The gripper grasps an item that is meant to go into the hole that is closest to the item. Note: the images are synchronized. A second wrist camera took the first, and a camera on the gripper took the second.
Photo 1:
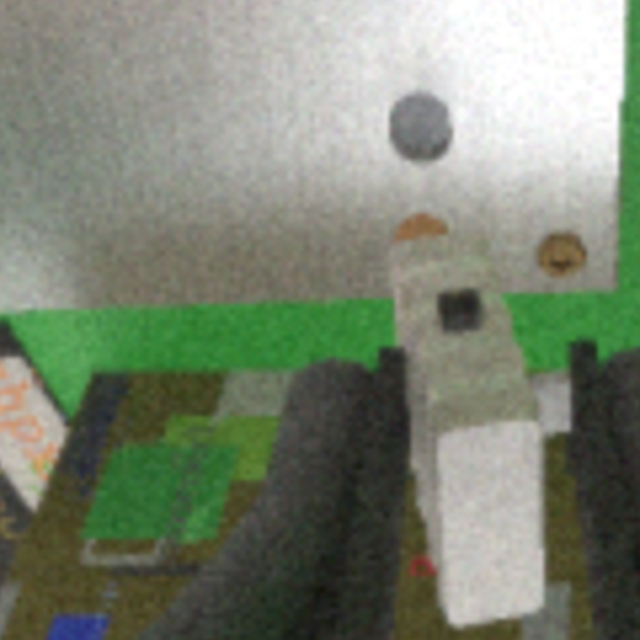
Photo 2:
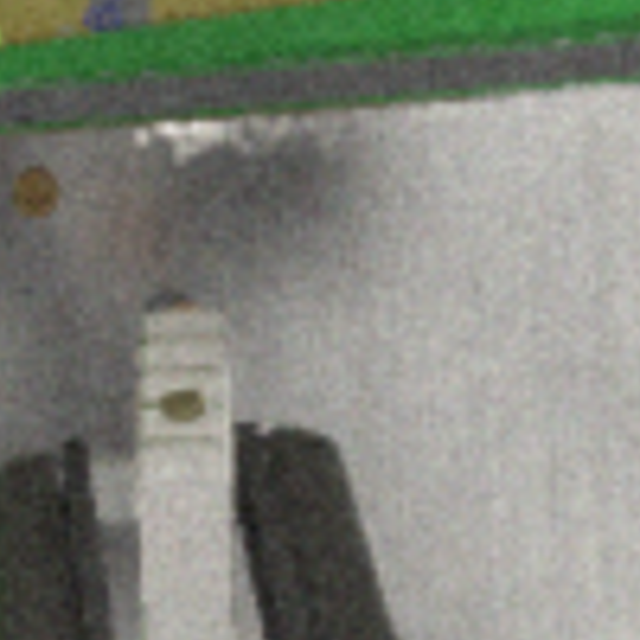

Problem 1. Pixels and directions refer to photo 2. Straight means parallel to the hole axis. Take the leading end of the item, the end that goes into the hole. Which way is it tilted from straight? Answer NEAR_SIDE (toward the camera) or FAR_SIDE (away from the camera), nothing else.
NEAR_SIDE
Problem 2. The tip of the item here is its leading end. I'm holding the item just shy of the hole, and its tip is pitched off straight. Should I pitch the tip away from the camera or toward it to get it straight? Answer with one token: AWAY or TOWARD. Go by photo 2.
AWAY
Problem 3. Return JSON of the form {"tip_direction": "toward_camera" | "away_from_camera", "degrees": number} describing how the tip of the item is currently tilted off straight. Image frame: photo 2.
{"tip_direction": "toward_camera", "degrees": 2}
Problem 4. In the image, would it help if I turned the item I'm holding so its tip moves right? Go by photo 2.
No
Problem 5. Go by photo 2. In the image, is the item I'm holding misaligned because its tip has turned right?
Yes
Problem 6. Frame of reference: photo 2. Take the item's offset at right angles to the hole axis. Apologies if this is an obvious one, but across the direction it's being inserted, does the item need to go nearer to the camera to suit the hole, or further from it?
further
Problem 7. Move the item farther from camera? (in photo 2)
Yes
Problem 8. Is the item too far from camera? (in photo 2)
No
